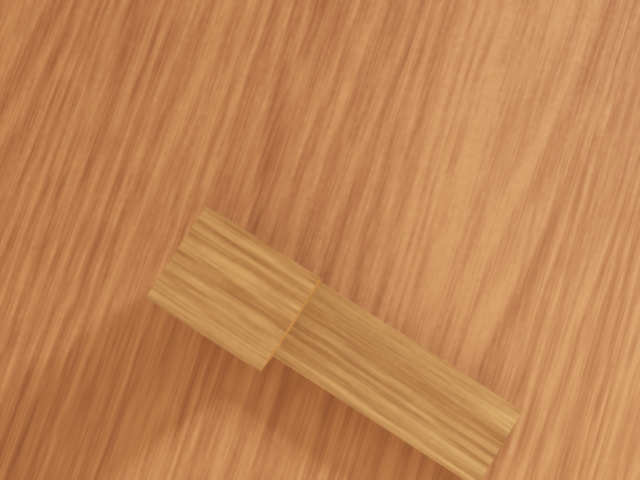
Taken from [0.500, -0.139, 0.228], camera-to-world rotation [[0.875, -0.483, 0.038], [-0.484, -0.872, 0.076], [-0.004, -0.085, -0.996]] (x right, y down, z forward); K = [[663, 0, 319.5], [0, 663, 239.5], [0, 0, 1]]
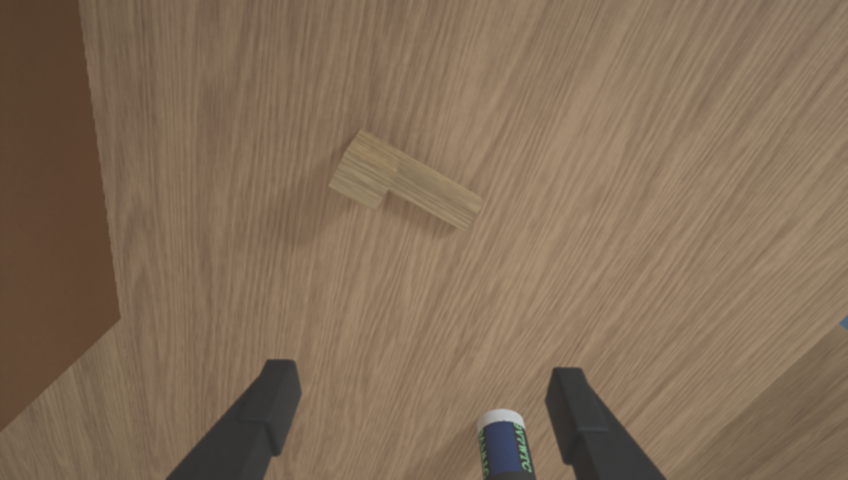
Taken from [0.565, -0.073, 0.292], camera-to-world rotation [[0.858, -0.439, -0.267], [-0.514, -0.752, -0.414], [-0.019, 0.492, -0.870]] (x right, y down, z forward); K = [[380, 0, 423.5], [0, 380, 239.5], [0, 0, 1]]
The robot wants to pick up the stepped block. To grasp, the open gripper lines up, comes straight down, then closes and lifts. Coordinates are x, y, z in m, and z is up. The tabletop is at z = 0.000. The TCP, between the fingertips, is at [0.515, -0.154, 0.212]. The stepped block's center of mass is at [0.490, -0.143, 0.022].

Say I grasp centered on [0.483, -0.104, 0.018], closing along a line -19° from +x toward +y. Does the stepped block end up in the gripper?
No.
